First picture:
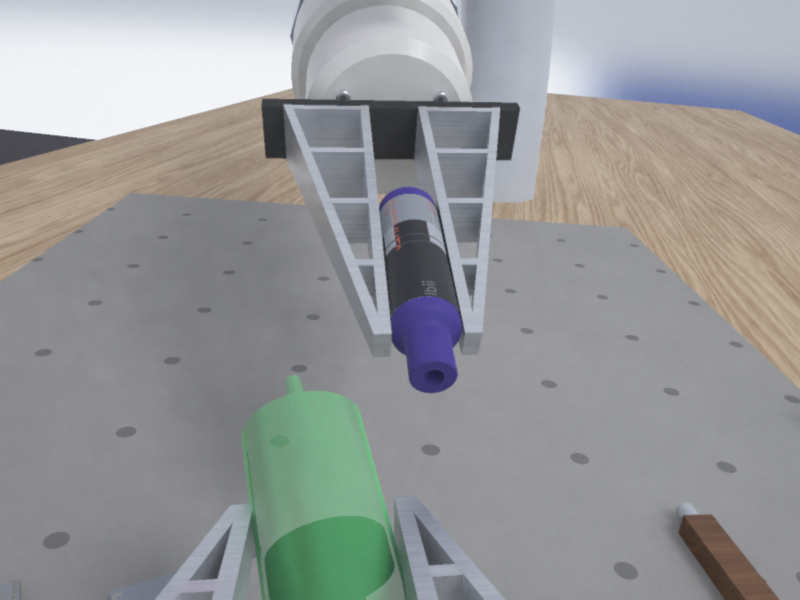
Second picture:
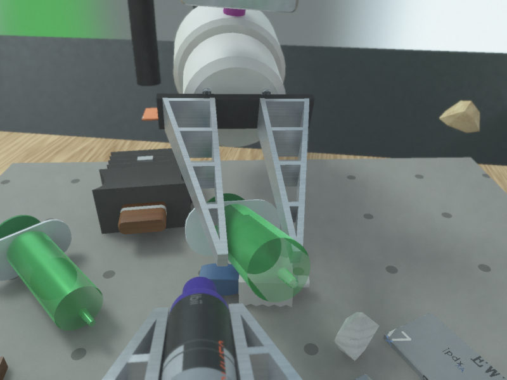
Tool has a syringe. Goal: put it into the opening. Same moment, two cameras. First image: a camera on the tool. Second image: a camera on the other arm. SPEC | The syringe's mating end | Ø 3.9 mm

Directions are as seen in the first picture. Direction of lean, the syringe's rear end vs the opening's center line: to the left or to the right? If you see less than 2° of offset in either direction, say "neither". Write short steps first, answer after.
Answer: Tip at (292, 379)
30 mm back along its center line: (317, 504)
If it were straight, that would be at (285, 502)
The difference has a component of 30.3 px to the right
At about 5.57 px/mm, that's 30.3 / 5.57 = 5.4 mm
Its rear end leans asin(5.4 / 30) = 10° that way, so its tip points to the left
=> right

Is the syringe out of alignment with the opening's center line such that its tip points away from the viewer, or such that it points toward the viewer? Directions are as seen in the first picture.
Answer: toward

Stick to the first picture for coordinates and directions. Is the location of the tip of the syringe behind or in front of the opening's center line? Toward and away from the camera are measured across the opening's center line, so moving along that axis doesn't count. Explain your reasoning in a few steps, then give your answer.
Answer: The first picture: tip at (292, 379), opening at (433, 377)
The second picture: tip at (293, 283), opening at (199, 291)
Let g be the gap along the axis, d the offset away from the first picture's camera, and s the offset to the right in the first picture
s ≈ -30.3 mm
In the first picture it looks -4.2 mm out along the axis: 0.73 g + 0.67 d + 0.09 s = -4.2
In the second picture it looks 1.8 mm out along the axis: 0.45 g - 0.89 d + 0.03 s = 1.8
Solving: g = 0.5 mm, d = -2.8 mm
=> in front
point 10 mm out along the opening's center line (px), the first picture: (439, 412)
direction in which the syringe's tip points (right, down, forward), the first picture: [-0.26, -0.68, 0.68]
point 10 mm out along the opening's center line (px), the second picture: (199, 278)
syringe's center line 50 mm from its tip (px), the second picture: (249, 241)
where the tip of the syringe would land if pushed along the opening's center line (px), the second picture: (294, 284)
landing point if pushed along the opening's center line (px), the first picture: (292, 377)

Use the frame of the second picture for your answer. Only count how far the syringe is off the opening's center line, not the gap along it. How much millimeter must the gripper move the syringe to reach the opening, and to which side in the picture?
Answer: 29.9 mm to the left
